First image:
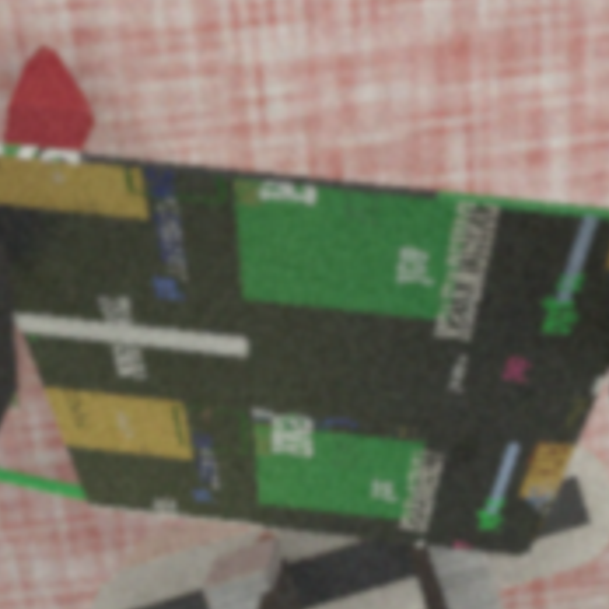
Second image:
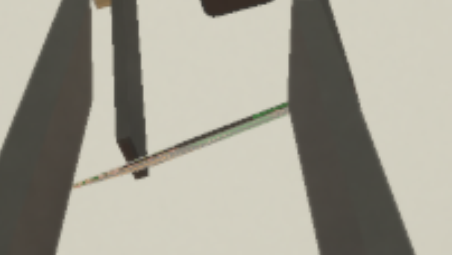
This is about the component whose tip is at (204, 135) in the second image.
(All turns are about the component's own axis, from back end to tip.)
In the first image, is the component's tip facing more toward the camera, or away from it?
away

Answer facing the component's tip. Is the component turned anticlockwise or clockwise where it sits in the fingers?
anticlockwise

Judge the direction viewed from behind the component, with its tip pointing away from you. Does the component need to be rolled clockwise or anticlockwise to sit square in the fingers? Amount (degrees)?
6 degrees anticlockwise

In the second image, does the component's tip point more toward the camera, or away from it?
toward
